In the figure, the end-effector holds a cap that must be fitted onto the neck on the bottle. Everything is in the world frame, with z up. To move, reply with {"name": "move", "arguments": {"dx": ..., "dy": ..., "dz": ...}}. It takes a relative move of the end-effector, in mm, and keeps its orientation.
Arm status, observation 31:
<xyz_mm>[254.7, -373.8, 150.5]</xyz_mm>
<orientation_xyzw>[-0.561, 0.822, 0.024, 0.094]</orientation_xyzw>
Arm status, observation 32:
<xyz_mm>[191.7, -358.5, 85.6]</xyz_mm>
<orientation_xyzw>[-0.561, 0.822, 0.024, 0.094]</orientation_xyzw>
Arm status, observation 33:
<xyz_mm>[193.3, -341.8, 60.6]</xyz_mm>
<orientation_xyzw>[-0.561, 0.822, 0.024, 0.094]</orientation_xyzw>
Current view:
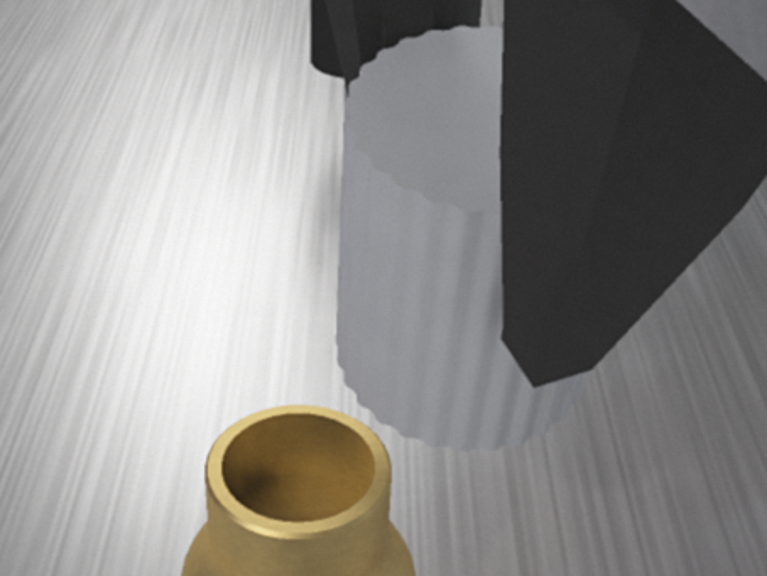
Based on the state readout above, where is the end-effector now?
[193.3, -341.8, 60.6]

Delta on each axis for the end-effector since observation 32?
[1.6, 16.7, -25.0]

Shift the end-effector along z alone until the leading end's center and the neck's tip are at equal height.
{"name": "move", "arguments": {"dx": 0.0, "dy": 0.0, "dz": -9.5}}
